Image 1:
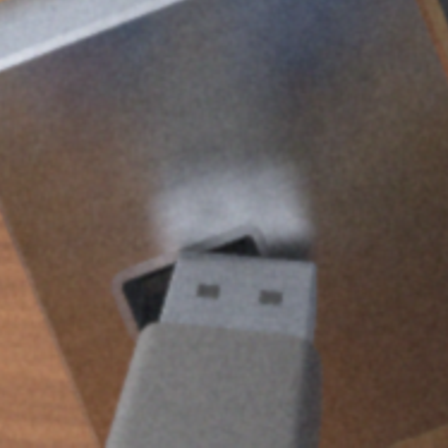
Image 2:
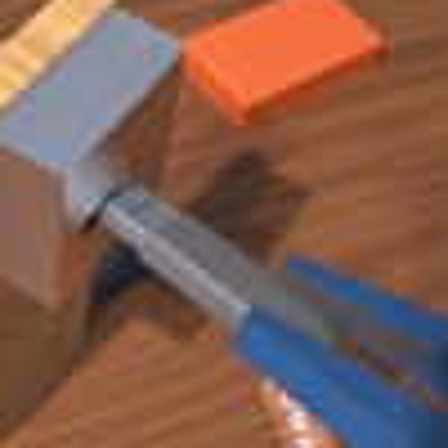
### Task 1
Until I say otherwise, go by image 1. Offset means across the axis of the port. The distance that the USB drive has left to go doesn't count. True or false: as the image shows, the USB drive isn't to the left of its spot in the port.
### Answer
True

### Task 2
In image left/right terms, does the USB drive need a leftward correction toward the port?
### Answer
Yes

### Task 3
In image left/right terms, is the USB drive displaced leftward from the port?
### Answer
No

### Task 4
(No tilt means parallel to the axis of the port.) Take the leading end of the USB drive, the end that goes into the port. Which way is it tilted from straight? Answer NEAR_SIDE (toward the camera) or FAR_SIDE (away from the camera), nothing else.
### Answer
NEAR_SIDE

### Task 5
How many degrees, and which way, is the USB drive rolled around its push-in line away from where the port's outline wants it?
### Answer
21° clockwise.

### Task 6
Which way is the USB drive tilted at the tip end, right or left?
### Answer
Right

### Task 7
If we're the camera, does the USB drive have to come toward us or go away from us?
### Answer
away from us

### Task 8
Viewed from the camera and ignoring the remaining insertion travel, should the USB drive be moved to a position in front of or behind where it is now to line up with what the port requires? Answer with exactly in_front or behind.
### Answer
behind
